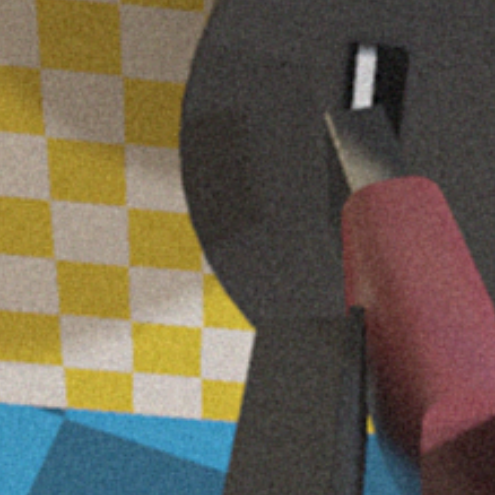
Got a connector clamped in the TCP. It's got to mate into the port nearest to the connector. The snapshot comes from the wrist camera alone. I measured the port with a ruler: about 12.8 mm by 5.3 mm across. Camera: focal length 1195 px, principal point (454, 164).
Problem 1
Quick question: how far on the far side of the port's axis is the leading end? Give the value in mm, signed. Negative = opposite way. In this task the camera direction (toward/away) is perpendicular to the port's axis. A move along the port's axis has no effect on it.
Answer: 0.3
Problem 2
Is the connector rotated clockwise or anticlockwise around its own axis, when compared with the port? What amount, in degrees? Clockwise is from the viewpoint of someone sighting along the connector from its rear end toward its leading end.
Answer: 6 degrees anticlockwise
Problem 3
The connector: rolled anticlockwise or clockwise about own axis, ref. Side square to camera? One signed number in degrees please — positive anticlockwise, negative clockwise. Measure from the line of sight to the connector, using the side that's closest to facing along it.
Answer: -15
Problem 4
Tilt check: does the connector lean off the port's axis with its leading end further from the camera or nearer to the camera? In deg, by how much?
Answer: 1 degree nearer
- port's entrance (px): (372, 110)
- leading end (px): (354, 169)
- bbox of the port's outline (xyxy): [335, 40, 410, 175]
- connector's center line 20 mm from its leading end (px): (420, 345)
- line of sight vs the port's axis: 31 degrees
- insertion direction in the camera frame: [-0.01, -0.55, 0.83]
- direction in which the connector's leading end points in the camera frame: [-0.28, -0.58, 0.77]
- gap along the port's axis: 8.8 mm
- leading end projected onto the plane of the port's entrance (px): (361, 112)
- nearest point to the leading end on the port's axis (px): (366, 167)
